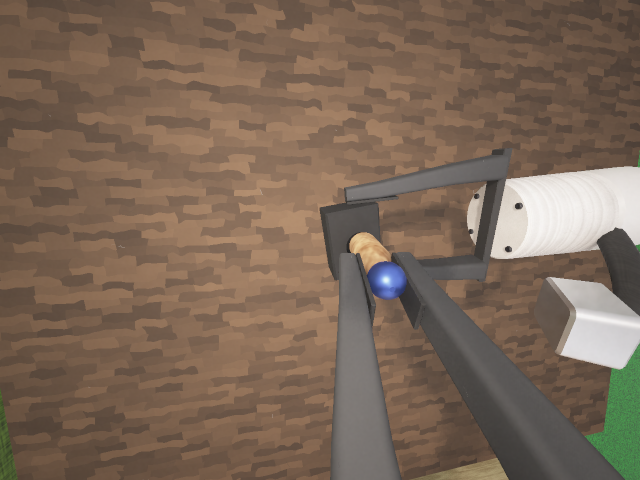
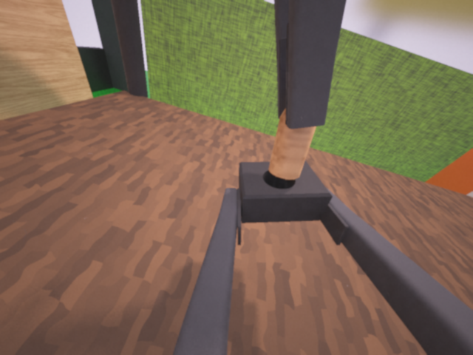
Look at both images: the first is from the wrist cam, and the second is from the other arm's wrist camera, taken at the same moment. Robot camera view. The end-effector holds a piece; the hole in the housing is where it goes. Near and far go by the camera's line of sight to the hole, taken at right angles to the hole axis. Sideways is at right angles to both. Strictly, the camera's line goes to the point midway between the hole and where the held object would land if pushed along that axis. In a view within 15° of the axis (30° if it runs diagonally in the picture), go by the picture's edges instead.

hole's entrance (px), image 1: (360, 245)
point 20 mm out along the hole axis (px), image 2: (284, 153)
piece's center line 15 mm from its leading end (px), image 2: (289, 151)
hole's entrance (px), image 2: (278, 178)
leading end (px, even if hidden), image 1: (362, 245)
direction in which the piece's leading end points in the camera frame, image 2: [-0.09, 0.87, 0.48]
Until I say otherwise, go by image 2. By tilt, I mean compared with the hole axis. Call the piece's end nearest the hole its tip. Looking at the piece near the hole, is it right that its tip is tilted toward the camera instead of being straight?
Yes
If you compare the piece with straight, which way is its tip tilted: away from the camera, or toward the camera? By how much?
Toward the camera, 10 degrees
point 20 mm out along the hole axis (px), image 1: (370, 256)
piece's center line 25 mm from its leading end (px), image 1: (370, 257)
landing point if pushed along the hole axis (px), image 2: (282, 178)
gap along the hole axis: 5.4 mm
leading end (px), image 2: (283, 172)
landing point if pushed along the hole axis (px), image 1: (360, 243)
